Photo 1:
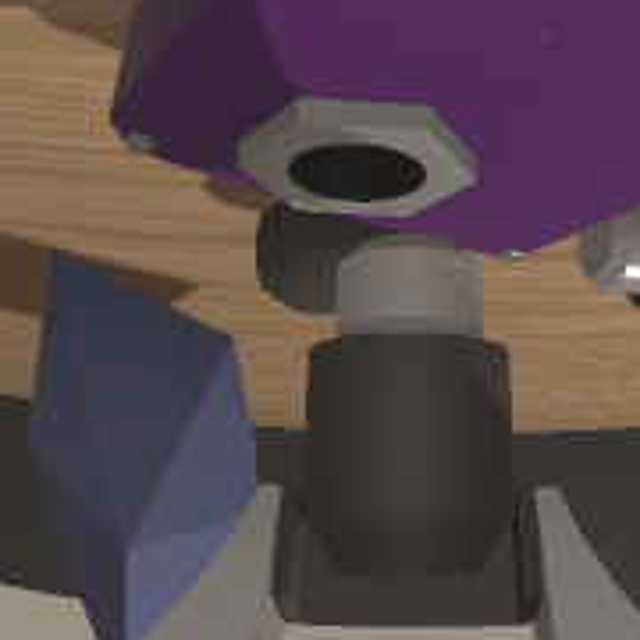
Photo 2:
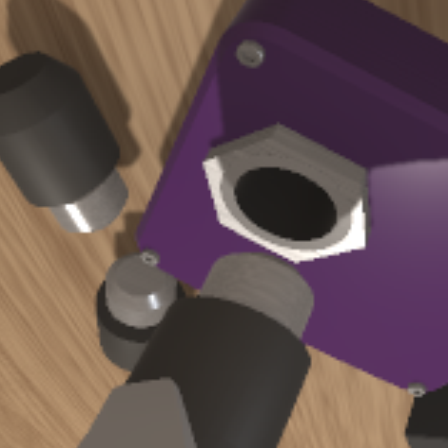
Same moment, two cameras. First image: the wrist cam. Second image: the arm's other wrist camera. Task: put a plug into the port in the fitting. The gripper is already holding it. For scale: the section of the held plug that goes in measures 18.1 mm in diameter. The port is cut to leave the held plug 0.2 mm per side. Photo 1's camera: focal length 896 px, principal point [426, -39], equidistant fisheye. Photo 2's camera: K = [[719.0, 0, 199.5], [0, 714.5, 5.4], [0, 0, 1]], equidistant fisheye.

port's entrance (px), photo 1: [356, 174]
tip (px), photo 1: [409, 250]
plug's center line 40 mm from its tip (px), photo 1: [408, 565]
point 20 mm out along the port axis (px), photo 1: [351, 319]
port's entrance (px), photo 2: [284, 205]
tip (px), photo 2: [268, 275]
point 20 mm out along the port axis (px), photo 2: [242, 296]
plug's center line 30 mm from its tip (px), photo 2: [195, 426]
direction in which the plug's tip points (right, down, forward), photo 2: [0.40, -0.53, 0.75]
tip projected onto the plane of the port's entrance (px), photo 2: [287, 231]
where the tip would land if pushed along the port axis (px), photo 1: [410, 179]
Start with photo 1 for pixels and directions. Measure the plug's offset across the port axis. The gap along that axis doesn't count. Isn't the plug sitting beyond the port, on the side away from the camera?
Yes
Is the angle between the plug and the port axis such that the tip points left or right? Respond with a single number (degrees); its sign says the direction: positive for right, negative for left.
0
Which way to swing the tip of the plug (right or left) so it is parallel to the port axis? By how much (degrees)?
0°
